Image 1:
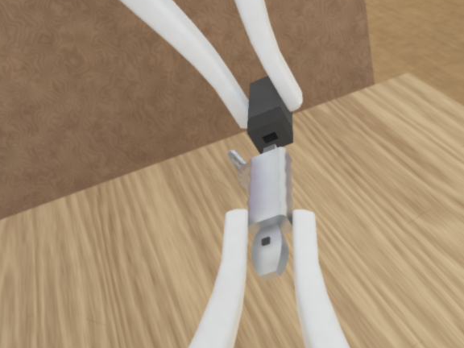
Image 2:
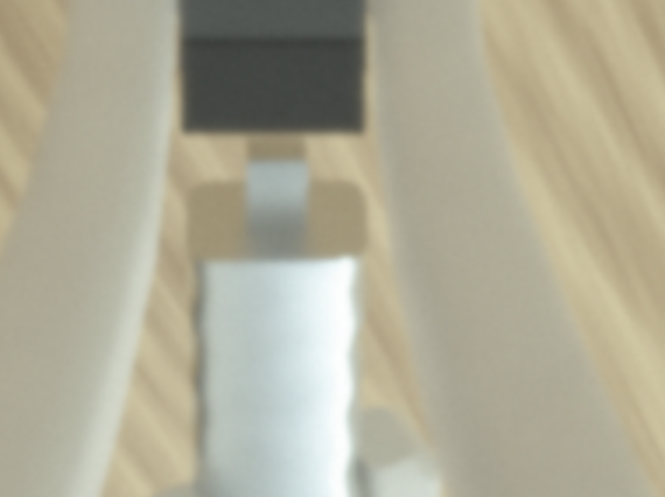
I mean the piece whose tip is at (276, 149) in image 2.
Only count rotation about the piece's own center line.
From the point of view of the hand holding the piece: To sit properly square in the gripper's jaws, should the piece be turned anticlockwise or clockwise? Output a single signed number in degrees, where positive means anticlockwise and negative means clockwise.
-26.0
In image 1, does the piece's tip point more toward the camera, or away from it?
Away
